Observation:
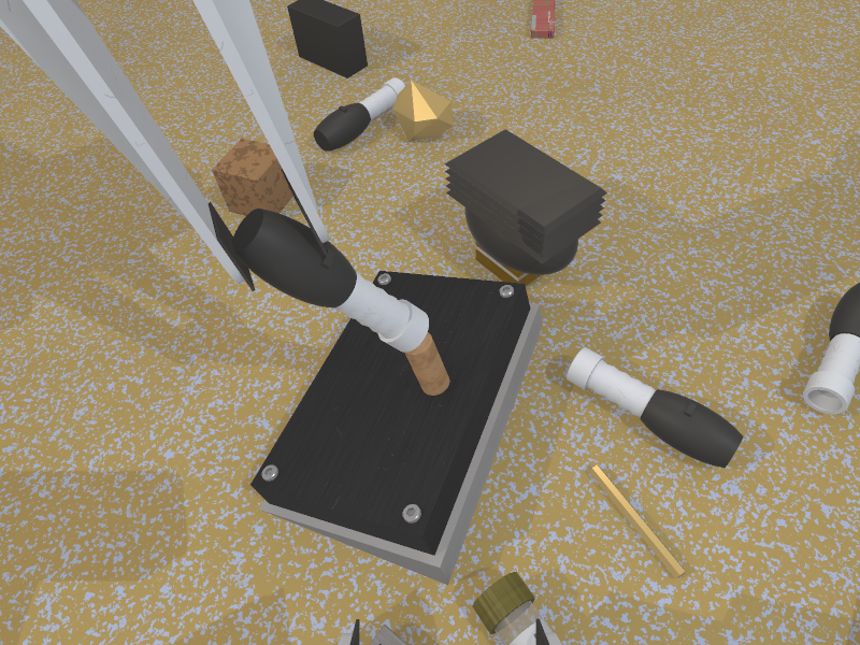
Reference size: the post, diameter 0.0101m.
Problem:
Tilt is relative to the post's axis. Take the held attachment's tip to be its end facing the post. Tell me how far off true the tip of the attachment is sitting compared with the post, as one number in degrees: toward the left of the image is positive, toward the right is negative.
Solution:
-26°
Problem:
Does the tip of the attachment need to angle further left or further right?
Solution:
Further left
